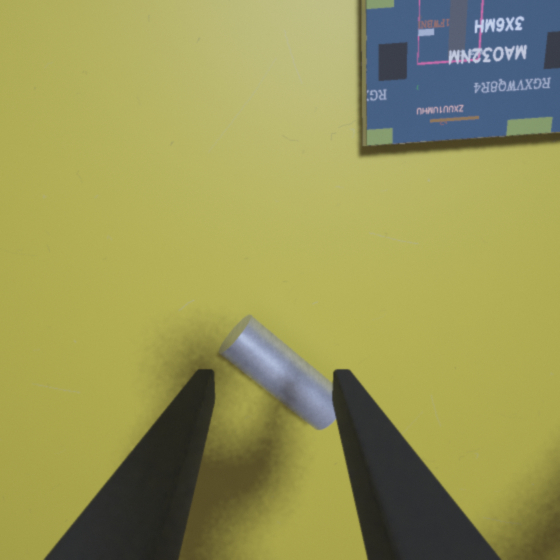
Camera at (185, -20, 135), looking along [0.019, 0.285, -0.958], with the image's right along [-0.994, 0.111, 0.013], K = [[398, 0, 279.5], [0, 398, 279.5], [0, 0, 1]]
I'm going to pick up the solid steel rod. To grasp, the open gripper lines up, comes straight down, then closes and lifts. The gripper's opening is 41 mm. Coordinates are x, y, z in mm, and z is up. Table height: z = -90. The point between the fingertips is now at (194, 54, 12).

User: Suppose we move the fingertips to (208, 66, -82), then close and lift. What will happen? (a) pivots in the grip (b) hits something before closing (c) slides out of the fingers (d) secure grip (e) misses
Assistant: c
